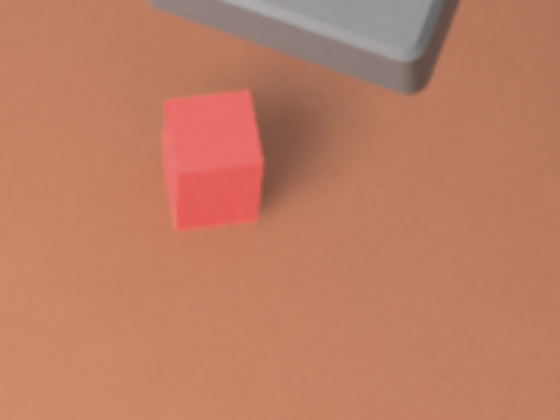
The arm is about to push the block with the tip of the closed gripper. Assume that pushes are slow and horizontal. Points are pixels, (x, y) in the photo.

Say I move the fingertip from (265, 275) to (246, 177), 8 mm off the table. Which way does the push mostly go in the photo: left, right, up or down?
up

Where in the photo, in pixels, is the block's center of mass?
(211, 161)

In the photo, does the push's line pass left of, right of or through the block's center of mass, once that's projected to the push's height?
Right of it

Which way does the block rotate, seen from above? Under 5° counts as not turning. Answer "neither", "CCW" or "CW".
CCW
